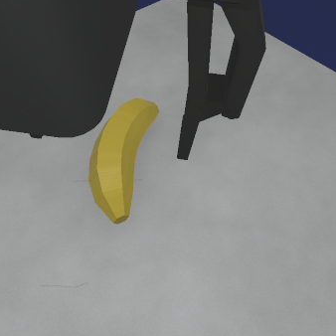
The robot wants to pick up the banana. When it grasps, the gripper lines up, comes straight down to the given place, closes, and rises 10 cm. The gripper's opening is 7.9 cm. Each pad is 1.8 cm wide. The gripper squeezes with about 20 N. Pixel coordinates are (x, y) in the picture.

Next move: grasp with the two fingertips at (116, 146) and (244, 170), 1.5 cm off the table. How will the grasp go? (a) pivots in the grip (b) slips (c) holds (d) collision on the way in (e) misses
d
